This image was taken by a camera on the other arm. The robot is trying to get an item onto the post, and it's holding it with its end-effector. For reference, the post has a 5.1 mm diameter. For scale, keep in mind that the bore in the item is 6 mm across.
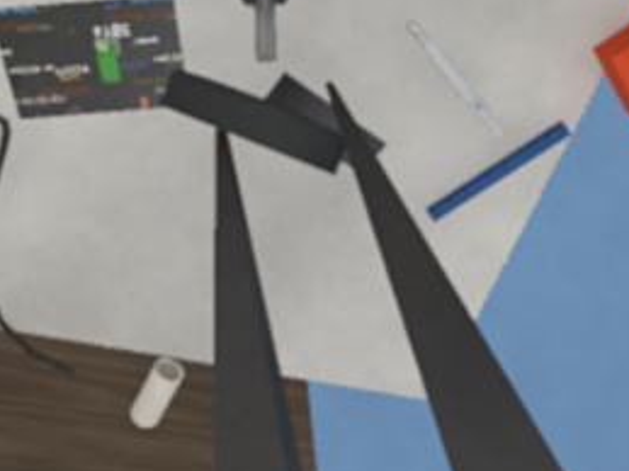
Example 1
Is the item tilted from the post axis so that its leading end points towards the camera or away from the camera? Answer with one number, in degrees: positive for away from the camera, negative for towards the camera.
-6
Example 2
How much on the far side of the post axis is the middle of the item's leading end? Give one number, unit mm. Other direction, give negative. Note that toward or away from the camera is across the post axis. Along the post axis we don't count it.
6
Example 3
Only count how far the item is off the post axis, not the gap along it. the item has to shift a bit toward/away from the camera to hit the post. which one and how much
toward, 6 mm
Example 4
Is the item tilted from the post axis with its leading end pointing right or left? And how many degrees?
right, 23 deg
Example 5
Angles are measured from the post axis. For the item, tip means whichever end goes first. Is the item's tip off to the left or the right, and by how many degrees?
The right, 23°
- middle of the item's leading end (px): (261, 105)
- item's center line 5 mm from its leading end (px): (254, 124)
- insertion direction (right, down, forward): [-0.03, -1.00, 0.03]
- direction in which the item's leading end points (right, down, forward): [0.37, -0.93, -0.07]
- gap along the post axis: 10 mm
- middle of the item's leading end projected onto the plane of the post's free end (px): (260, 66)
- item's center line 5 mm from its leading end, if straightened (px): (262, 125)
